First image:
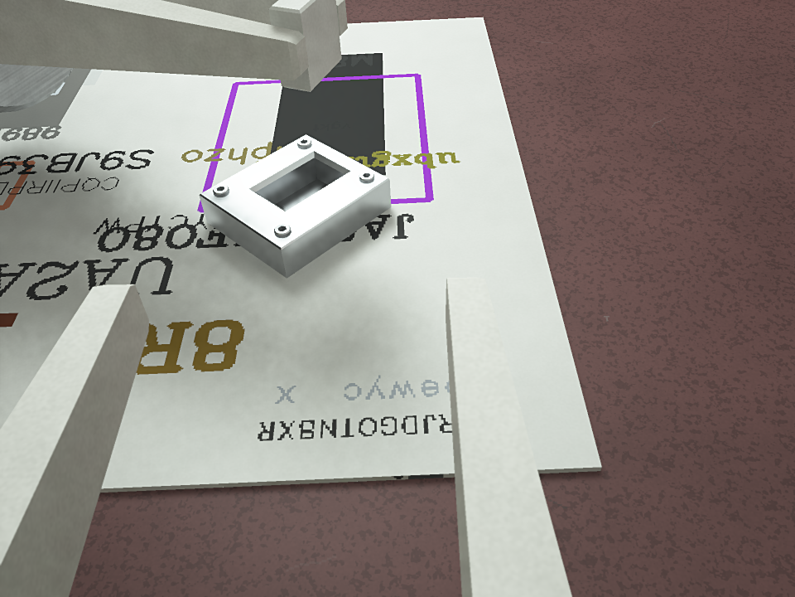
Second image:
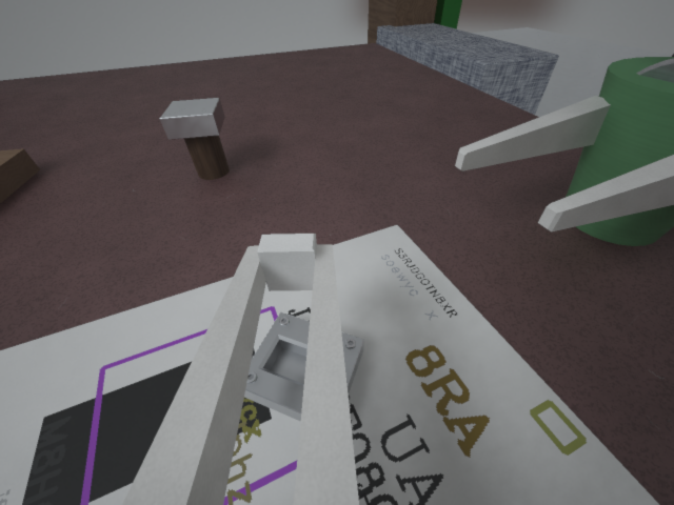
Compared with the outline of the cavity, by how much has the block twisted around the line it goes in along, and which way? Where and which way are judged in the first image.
Anticlockwise, 21.1°.

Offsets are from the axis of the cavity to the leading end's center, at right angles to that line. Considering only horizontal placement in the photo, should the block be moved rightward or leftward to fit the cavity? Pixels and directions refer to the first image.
It should be moved leftward.

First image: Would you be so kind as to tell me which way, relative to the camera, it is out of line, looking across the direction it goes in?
Toward the camera

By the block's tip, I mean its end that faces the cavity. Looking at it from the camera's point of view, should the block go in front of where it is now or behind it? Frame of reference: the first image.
behind

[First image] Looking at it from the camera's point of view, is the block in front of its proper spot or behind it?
front
